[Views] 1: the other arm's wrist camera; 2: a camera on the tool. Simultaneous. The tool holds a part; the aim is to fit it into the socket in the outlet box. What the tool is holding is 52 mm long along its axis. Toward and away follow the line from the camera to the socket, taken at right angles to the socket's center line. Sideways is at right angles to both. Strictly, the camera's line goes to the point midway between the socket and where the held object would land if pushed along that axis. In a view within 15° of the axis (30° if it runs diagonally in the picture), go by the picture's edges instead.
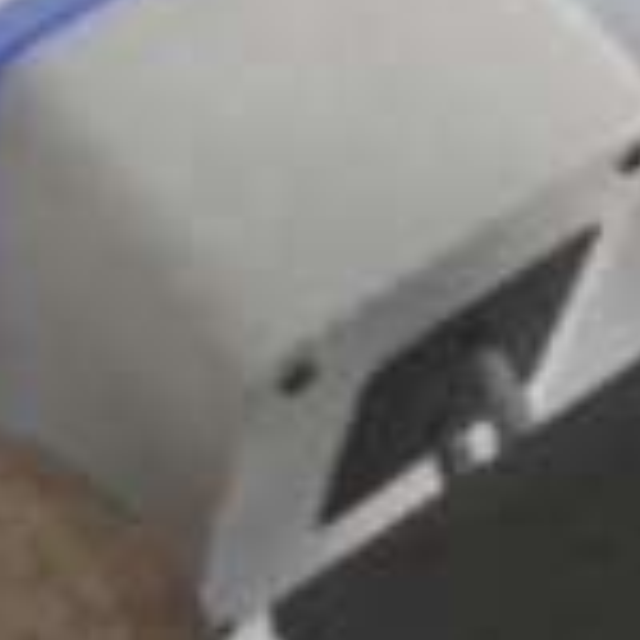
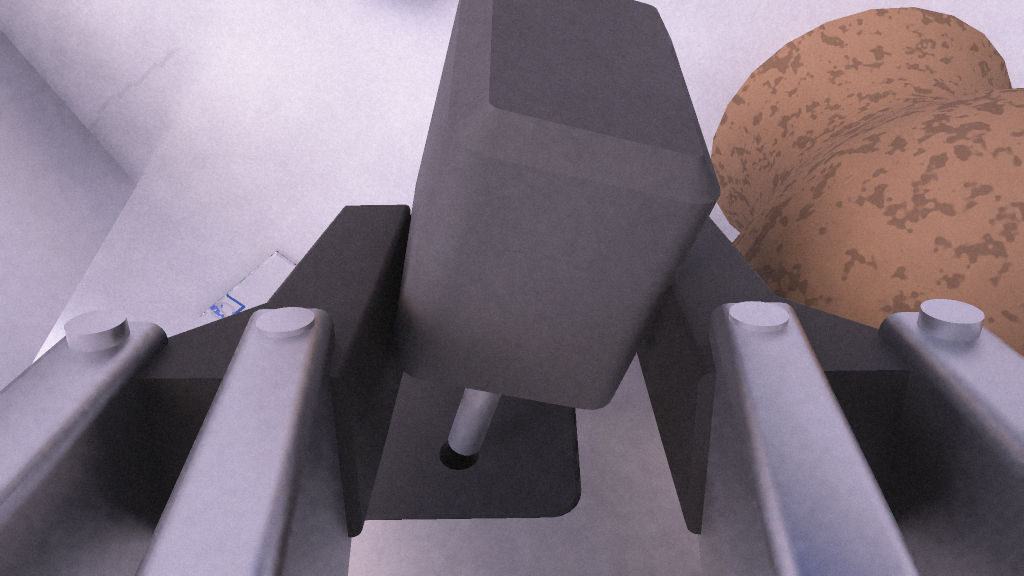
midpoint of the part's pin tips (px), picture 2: (466, 388)
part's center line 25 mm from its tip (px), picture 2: (514, 251)
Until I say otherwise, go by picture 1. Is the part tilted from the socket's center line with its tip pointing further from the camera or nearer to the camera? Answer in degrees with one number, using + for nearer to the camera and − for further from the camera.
-7
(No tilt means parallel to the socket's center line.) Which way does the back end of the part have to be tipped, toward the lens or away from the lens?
Away from the lens
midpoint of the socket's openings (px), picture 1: (452, 382)
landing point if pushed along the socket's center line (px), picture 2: (467, 400)
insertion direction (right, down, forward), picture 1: [-0.59, -0.73, 0.34]
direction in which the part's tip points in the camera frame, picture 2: [-0.26, 0.72, 0.64]
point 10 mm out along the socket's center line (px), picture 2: (457, 348)
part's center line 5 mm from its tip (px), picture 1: (484, 443)
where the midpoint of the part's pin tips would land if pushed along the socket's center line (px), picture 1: (448, 384)
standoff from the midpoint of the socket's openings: 2.5 mm
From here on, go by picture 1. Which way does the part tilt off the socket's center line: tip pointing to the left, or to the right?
right
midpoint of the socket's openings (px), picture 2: (462, 398)
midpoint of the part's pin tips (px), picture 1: (464, 402)
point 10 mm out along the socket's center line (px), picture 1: (516, 454)
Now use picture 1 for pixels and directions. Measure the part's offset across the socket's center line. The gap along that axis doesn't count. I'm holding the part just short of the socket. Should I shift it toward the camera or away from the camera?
I should shift it away from the camera.
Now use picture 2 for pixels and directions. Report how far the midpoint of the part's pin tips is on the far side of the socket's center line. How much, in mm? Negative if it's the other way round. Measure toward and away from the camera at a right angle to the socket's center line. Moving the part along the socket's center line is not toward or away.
-0.6
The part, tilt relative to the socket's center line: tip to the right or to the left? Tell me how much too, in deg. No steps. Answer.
17° left
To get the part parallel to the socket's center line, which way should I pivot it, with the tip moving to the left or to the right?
right
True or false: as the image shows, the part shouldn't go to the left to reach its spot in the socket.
False
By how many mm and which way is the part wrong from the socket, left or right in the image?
0.6 mm right
